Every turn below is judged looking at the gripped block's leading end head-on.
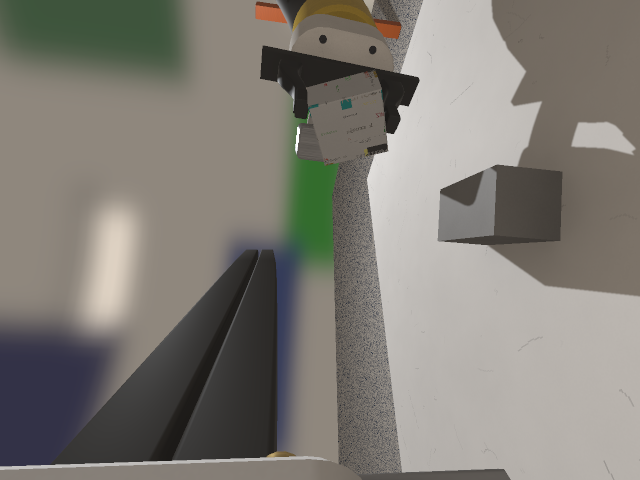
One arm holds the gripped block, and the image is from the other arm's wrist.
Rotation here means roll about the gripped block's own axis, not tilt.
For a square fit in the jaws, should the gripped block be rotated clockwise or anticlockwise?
clockwise
